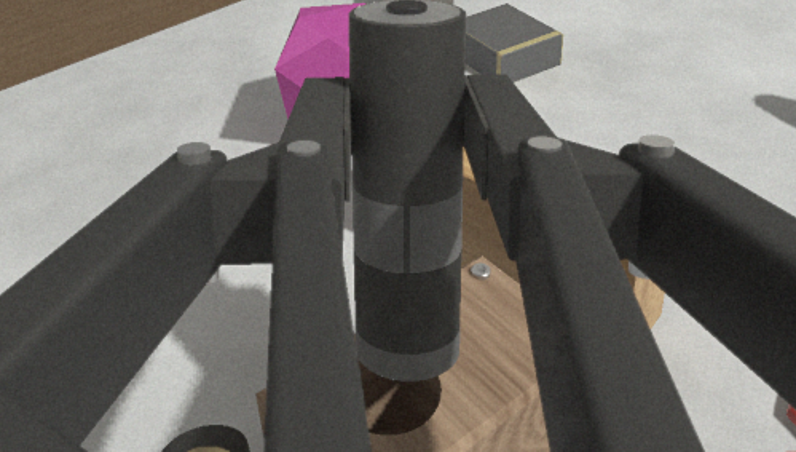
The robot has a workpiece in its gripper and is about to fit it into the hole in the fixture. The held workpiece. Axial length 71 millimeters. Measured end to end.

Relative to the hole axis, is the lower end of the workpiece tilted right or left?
left
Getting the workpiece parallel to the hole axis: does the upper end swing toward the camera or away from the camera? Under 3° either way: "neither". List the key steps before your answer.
If it were straight, the workpiece would be seen about 41° from end-on
It's seen about 55° from end-on
Its upper end leans 55 - 41 = 14° away from the camera, so its lower end points toward the camera
So: toward
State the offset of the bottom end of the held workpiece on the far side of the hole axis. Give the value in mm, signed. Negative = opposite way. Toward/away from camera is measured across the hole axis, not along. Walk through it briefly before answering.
Lower end at [407, 349], hole at [388, 388]
Gap along the axis ≈ 7.8 mm
Pushed straight in, it lands at [408, 375]
Its miss has a component of 12.5 px away from the camera
Scale that way ≈ 4.04 px/mm
Offset = 12.5 / 4.04 = 3.1 mm
So: 3.1
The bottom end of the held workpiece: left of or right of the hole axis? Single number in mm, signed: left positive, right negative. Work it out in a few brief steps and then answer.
Lower end at [407, 349], hole at [388, 388]
Gap along the axis ≈ 7.8 mm
Pushed straight in, it lands at [408, 375]
Its miss has a component of 20.8 px right
Scale that way ≈ 4.86 px/mm
Offset = 20.8 / 4.86 = 4.3 mm
So: -4.3
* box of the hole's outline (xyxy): [336, 347, 441, 435]
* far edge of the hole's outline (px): [386, 347]
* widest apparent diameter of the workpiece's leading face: 103 px
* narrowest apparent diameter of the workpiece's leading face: 63 px
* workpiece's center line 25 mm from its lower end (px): [407, 238]
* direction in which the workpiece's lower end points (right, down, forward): [0.02, 0.96, 0.28]
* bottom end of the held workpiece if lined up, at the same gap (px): [386, 362]
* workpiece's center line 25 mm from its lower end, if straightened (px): [402, 256]
